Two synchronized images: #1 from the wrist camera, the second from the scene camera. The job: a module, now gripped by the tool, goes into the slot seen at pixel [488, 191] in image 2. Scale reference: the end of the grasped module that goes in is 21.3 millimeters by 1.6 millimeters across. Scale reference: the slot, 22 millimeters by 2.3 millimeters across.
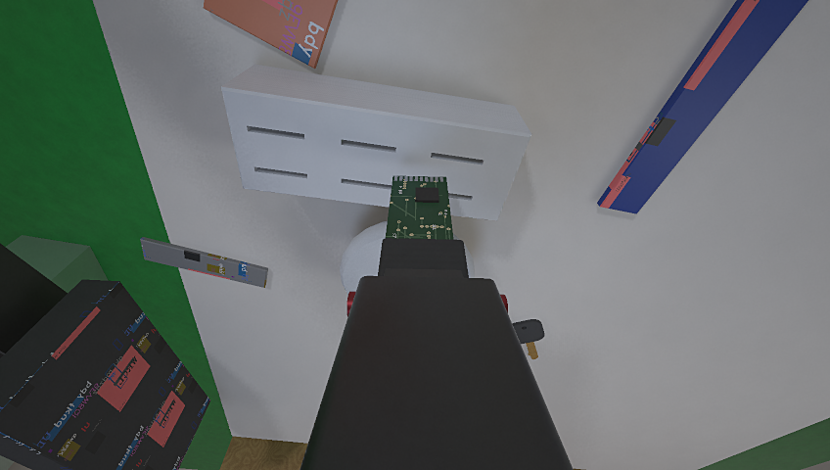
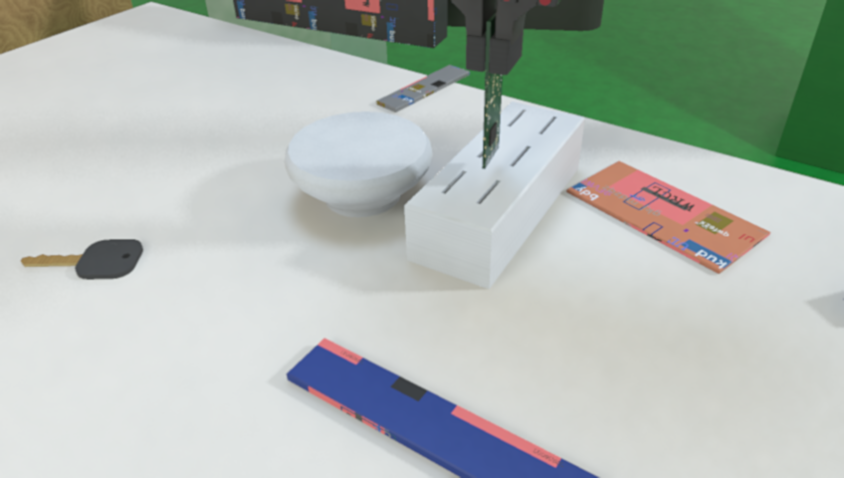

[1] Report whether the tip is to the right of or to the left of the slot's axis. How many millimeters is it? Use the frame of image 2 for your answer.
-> Right, 0.3 mm
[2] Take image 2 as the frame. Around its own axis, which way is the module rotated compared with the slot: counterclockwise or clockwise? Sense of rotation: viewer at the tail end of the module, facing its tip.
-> Counterclockwise
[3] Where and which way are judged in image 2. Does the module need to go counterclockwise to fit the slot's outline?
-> No
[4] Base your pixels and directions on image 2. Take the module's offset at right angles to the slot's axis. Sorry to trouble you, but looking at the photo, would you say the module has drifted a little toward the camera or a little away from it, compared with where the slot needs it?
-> away
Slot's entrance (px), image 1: [457, 158]
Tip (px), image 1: [419, 177]
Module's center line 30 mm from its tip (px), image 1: [419, 224]
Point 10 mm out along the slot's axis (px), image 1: [459, 170]
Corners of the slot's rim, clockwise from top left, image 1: [431, 152], [484, 160], [482, 165], [430, 157]
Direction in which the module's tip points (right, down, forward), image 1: [0.01, -0.65, 0.76]
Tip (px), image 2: [490, 158]
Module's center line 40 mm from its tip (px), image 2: [494, 78]
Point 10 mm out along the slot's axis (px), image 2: [489, 173]
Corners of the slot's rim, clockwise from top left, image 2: [496, 179], [500, 181], [480, 204], [475, 203]
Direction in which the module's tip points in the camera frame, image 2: [0.03, 0.79, 0.61]
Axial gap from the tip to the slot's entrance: 8.5 mm
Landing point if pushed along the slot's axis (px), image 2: [490, 173]
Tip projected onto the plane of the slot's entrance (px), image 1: [419, 167]
